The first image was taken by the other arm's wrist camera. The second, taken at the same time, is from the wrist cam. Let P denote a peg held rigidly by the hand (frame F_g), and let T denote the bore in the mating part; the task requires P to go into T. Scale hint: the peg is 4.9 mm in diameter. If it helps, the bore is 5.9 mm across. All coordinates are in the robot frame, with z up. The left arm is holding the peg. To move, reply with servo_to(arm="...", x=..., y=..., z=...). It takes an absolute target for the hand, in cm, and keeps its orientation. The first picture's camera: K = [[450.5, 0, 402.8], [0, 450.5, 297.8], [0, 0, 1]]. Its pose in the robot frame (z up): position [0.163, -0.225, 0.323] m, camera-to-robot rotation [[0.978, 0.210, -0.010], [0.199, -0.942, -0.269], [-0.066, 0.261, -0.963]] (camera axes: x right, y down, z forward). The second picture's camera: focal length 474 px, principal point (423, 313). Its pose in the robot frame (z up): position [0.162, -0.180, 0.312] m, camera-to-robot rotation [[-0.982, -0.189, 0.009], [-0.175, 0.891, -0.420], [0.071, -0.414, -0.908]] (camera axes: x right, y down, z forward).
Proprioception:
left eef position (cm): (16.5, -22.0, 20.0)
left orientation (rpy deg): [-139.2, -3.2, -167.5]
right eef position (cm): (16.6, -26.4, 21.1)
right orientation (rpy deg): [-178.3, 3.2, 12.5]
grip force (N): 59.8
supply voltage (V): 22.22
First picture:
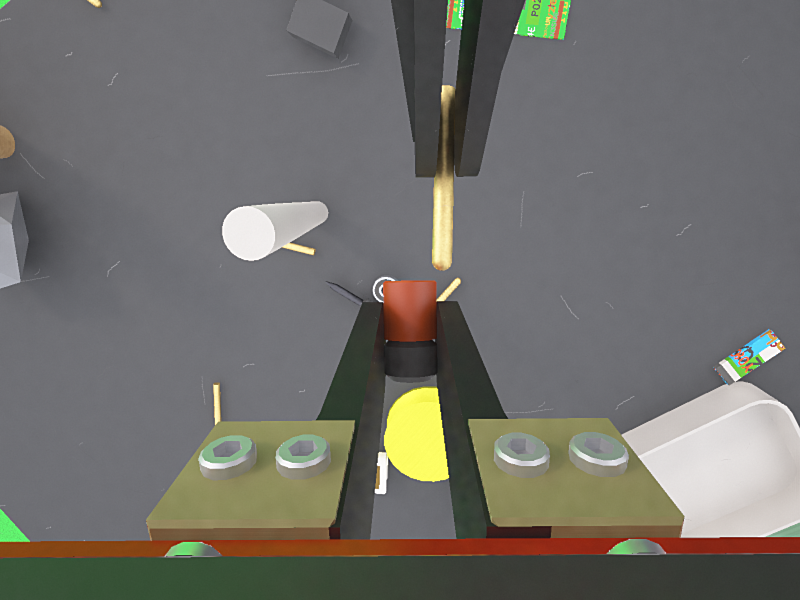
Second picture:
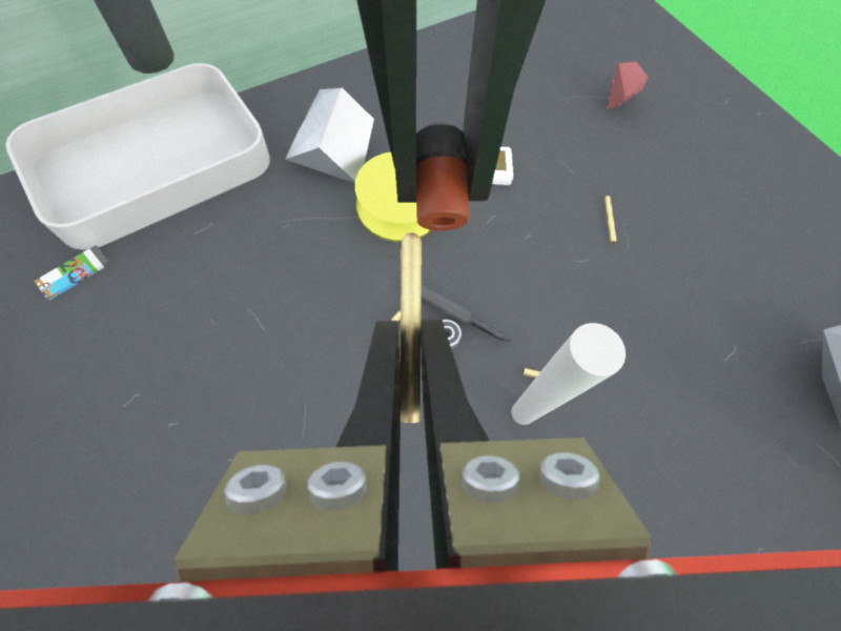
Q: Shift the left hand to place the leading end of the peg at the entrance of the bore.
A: servo_to(arm="left", x=15.8, y=-22.4, z=20.1)
